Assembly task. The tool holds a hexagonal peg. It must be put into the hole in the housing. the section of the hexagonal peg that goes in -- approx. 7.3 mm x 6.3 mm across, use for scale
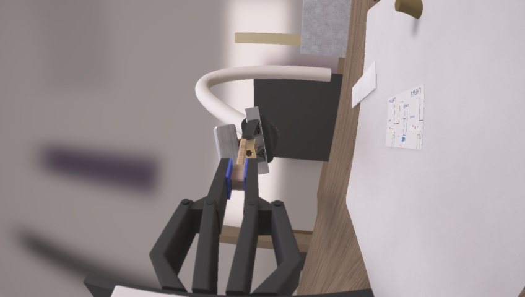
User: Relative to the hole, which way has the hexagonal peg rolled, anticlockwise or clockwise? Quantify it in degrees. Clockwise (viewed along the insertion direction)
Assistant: Can't tell exactly from this view: probably between 43° clockwise and 8° clockwise. I'd look again from closer, or from another side.
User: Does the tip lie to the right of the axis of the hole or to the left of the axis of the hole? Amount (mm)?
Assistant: Left, 7.6 mm
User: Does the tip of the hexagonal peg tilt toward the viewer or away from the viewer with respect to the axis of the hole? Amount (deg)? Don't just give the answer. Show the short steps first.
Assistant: If it were straight, the hexagonal peg would be seen about 18° from end-on
It's seen about 25° from end-on
Its rear end leans 25 - 18 = 7° away from the viewer, so its tip points toward the viewer
Answer: Toward, 7°
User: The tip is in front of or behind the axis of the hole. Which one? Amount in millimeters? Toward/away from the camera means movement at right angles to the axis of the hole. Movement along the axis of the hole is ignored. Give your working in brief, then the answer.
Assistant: Tip at [244, 141], hole at [248, 153]
Gap along the axis ≈ 0.6 mm
Pushed straight in, it lands at [244, 141]
Its miss has a component of 10.7 px toward the viewer
Scale that way ≈ 0.93 px/mm
Offset = 10.7 / 0.93 = 11.5 mm
Answer: In front, 11.5 mm
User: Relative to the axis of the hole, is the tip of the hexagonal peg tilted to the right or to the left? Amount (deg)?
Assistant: Left, 3°
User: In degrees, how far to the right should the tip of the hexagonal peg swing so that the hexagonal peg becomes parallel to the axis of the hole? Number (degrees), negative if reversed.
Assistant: 3
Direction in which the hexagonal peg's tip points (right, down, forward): [0.00, -0.44, 0.90]
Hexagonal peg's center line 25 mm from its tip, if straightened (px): [241, 149]
